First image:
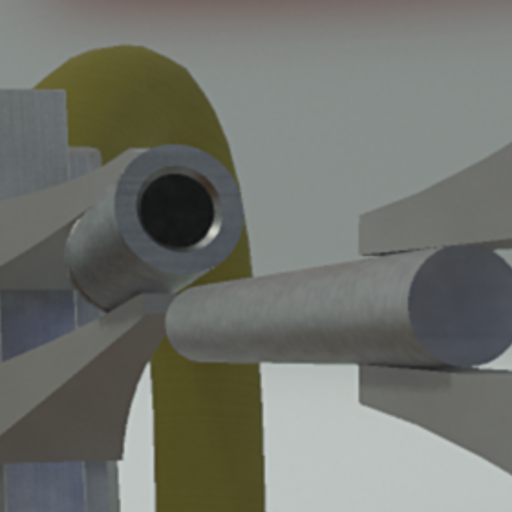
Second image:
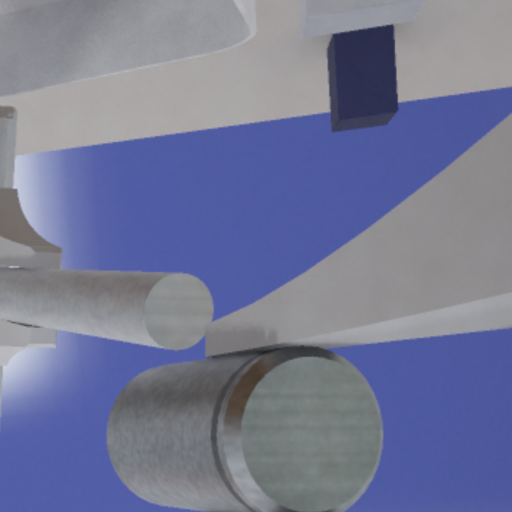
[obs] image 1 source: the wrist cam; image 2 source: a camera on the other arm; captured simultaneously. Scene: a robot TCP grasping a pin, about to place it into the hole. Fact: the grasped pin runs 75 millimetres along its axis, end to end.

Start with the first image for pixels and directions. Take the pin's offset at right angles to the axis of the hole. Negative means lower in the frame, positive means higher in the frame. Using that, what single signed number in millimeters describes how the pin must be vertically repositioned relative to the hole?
+17.6 mm
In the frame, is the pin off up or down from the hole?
down
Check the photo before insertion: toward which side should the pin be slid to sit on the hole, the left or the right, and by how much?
The left, 2.4 mm
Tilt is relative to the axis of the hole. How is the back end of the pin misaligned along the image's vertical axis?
Tilted down
